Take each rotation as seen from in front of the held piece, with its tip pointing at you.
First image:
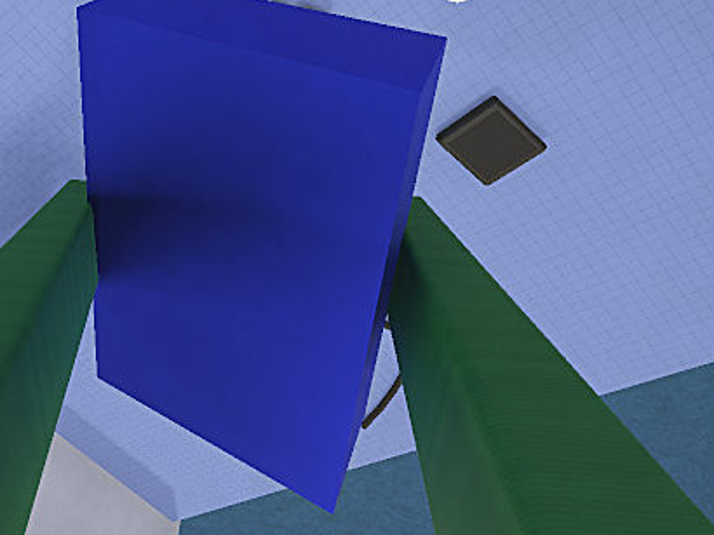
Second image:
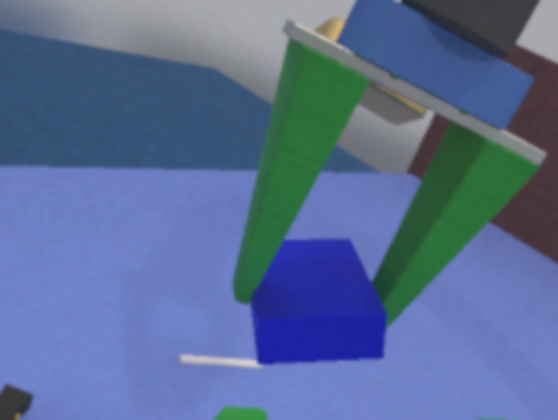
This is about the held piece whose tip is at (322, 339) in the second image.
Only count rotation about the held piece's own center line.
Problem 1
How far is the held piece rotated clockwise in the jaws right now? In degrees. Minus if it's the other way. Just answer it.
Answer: -25
